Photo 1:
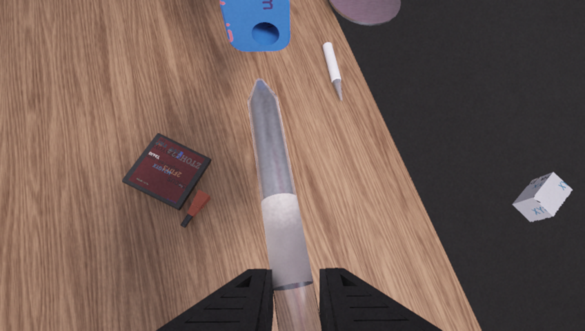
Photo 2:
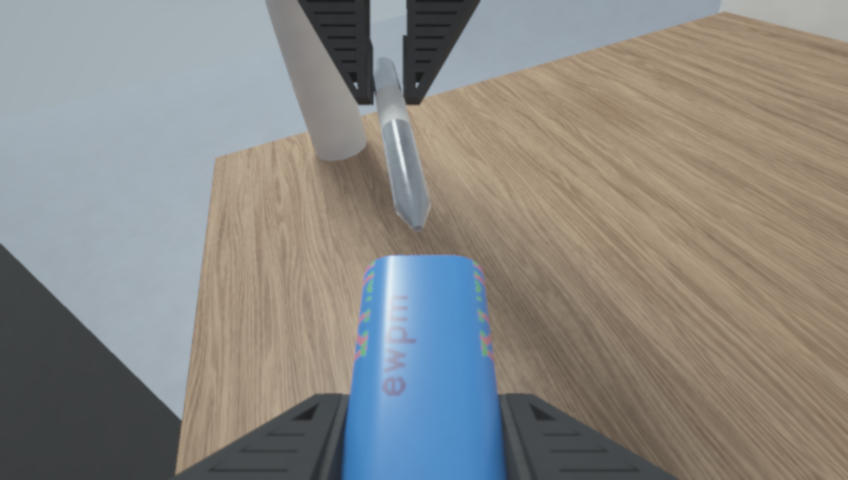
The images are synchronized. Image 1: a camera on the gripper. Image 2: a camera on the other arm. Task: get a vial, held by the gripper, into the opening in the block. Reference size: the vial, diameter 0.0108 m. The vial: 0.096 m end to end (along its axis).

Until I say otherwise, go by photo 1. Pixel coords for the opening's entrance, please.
(265, 34)
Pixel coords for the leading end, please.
(259, 80)
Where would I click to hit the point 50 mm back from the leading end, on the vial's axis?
(280, 206)
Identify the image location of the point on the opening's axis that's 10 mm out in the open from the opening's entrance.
(264, 51)
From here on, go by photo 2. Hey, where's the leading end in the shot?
(418, 229)
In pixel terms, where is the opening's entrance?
(411, 307)
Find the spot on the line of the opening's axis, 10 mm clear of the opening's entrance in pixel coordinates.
(412, 275)
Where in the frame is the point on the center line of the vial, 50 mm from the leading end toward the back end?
(396, 130)
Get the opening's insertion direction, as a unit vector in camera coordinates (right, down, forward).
[0.00, 0.72, -0.69]
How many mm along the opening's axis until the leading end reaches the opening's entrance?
25.9 mm
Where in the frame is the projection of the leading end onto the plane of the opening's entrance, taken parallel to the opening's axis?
(417, 305)
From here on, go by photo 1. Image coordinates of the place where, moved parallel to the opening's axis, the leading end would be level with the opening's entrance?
(262, 32)
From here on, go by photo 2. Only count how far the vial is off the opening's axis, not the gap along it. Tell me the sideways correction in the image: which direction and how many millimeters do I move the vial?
Left, 1.3 mm
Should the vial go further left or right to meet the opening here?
left
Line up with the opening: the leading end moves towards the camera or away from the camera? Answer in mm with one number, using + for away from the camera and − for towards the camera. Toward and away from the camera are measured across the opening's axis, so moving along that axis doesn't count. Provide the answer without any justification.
0.7
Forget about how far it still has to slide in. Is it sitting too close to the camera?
Yes
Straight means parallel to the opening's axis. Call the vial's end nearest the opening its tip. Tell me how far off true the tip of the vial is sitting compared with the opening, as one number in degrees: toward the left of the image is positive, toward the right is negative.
-9°
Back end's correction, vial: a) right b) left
a
